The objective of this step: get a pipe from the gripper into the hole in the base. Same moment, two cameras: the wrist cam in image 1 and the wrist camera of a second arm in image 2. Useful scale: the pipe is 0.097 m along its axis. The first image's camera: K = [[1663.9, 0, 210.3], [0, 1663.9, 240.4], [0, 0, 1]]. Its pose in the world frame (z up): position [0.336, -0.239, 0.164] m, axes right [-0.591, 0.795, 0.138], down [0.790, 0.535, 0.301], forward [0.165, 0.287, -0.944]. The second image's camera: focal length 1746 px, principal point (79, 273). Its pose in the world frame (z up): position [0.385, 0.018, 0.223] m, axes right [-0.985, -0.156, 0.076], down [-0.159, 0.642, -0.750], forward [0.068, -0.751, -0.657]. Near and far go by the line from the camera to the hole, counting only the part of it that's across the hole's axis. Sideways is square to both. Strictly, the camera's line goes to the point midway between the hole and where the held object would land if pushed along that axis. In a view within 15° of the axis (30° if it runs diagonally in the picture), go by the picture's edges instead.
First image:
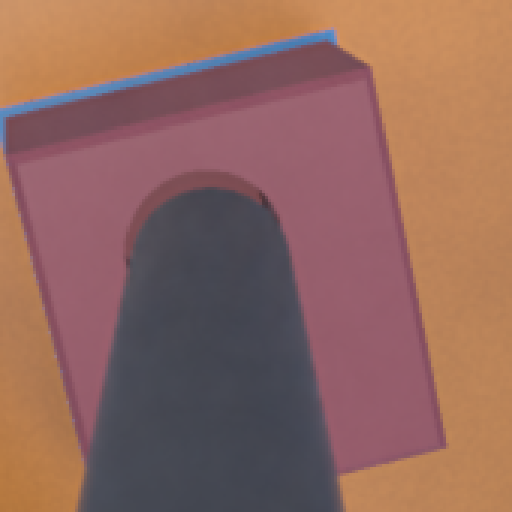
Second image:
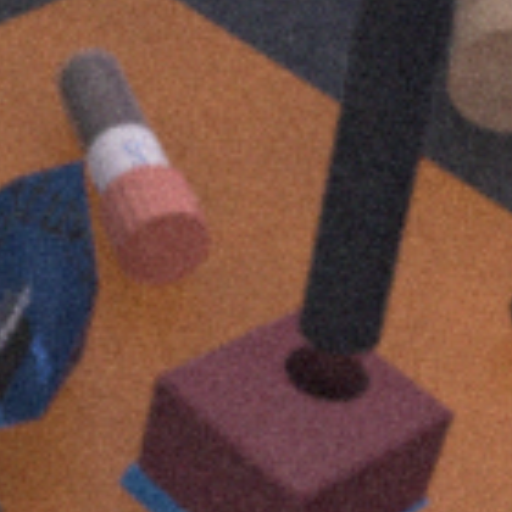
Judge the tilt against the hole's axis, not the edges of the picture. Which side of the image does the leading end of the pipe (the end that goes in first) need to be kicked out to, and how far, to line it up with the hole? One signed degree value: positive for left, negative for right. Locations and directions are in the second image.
4.0°
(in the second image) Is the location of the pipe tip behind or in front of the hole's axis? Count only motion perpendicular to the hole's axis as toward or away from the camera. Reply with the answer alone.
Behind
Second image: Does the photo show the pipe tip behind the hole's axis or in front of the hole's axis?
Behind
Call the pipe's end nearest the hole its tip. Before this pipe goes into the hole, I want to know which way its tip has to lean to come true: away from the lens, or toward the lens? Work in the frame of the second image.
Away from the lens
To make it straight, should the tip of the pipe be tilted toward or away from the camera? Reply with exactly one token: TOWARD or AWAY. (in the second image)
AWAY
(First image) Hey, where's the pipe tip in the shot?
(210, 266)
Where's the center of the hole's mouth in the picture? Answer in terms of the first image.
(205, 248)
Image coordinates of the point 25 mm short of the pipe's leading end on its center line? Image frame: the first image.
(210, 347)
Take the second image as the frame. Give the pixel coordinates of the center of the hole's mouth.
(326, 373)
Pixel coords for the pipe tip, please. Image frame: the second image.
(339, 331)
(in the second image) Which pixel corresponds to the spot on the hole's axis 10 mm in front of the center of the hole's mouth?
(340, 327)
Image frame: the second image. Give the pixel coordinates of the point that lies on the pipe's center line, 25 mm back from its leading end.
(366, 199)
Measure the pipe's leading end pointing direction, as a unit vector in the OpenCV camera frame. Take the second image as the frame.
[-0.09, 0.85, 0.52]
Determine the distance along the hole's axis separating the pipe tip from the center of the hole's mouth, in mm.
8.5 mm
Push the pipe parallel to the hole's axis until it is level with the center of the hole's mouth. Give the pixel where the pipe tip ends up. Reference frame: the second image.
(327, 370)
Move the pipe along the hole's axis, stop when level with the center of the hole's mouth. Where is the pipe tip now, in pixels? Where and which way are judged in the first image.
(199, 242)
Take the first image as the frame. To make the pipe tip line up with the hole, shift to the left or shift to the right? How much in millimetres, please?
Right, 0.3 mm
